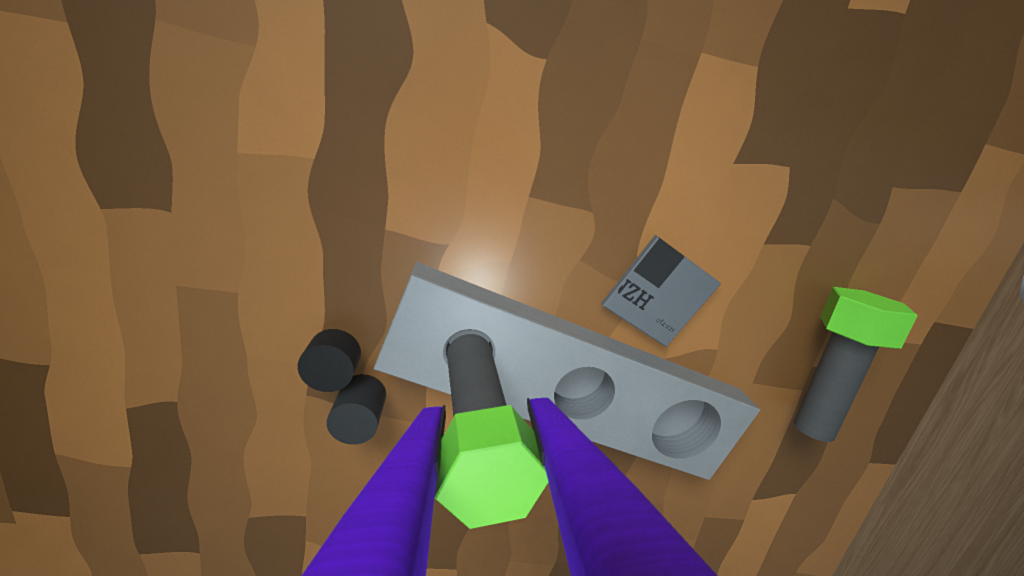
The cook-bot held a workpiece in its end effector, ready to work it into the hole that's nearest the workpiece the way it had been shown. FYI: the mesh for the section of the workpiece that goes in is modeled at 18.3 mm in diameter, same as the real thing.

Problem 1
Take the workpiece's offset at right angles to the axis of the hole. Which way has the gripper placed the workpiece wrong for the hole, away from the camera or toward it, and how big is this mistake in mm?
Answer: Toward the camera, 1.1 mm.

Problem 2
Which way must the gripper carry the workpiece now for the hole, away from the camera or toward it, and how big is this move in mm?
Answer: Away from the camera, 1.1 mm.

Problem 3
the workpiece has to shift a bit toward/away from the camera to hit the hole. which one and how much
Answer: away, 1.1 mm

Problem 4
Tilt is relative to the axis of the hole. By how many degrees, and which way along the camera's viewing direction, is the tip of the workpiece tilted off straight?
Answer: 3° toward the camera

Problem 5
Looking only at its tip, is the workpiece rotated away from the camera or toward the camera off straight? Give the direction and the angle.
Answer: Toward the camera, 3°

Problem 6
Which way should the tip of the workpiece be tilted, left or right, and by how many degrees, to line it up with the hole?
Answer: Right, 5 degrees

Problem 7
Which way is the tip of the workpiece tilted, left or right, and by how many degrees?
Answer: Left, 5 degrees
